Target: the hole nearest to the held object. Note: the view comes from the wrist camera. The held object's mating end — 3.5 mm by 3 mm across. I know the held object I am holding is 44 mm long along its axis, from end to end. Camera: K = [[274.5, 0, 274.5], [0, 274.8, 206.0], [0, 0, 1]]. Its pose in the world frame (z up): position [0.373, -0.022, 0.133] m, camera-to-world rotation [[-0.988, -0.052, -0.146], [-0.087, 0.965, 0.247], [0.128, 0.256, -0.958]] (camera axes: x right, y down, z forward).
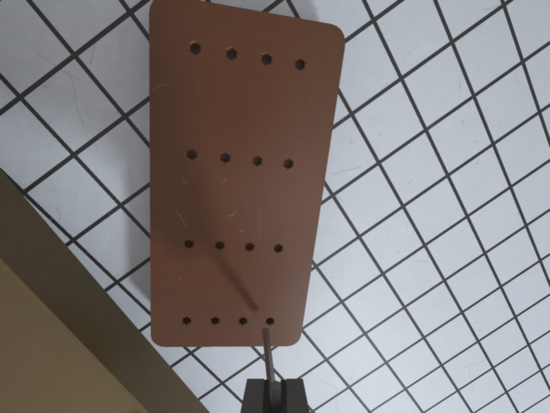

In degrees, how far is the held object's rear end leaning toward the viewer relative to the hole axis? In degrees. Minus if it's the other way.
0

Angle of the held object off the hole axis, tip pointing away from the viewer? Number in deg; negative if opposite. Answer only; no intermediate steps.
0

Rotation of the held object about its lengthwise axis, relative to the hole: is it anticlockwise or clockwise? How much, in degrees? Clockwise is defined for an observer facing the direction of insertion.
Unclear from this view: somewhere between 11° clockwise and 28° anticlockwise. I'd look again from closer, or from another side.

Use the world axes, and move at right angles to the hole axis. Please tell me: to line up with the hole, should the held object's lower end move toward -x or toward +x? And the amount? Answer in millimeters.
-x, 2.8 mm

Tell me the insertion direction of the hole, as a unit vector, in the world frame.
[0.00, 0.00, -1.00]

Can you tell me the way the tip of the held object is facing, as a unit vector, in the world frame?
[-0.02, 0.00, -1.00]

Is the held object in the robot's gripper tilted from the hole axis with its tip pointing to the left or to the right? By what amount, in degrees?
right, 1°
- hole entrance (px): (269, 321)
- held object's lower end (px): (265, 330)
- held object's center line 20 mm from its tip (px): (269, 365)
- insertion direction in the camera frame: [-0.13, -0.26, 0.96]
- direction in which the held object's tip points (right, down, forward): [-0.11, -0.26, 0.96]

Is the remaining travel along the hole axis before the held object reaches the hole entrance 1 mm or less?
no
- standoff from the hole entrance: 6.3 mm
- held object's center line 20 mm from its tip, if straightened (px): (270, 365)
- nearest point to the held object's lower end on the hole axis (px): (271, 330)
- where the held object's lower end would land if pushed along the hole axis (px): (264, 321)
